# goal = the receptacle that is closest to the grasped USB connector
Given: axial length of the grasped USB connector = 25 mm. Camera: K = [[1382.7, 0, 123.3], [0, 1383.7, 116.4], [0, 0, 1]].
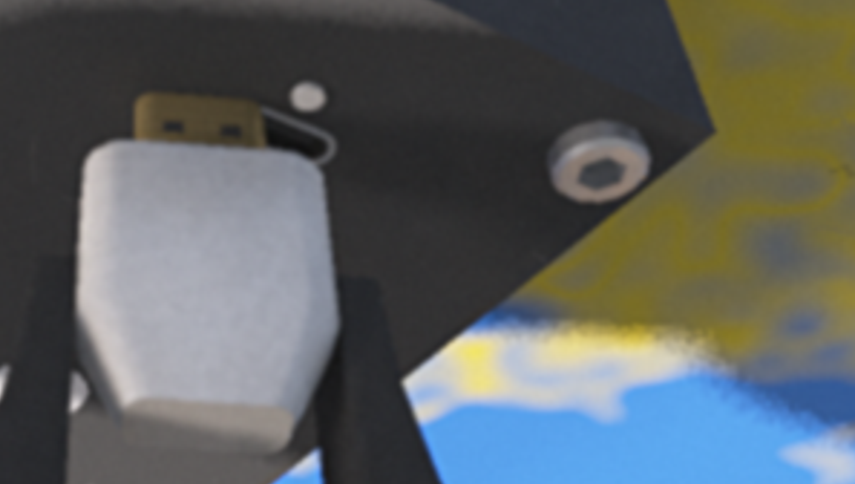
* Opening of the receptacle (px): (272,133)
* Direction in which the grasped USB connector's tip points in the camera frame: [0.02, -0.69, 0.73]
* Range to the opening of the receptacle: 9.3 cm
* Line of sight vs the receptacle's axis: 46.9°
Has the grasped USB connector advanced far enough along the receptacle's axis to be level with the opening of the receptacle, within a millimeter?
Yes
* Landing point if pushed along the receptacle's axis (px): (199,105)
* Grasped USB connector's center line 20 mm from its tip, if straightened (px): (204,365)
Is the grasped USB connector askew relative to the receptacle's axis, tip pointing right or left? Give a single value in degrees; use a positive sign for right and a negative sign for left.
-0.2
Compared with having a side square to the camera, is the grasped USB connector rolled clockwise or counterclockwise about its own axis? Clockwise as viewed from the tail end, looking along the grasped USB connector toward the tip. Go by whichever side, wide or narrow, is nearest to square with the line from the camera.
Clockwise
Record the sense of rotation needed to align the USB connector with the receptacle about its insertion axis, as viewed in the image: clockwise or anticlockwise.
clockwise
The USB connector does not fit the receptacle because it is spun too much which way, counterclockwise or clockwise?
counterclockwise
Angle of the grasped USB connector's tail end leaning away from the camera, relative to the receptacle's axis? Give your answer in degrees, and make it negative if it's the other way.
-2.7
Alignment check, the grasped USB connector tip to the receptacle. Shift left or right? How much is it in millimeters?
Right, 4.8 mm
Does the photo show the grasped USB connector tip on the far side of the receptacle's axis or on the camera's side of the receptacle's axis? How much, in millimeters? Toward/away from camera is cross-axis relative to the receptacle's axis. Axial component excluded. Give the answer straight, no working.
Camera's side, 3.0 mm
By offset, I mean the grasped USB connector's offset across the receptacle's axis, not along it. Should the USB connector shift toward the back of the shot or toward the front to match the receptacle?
Toward the back
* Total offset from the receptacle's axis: 5.6 mm
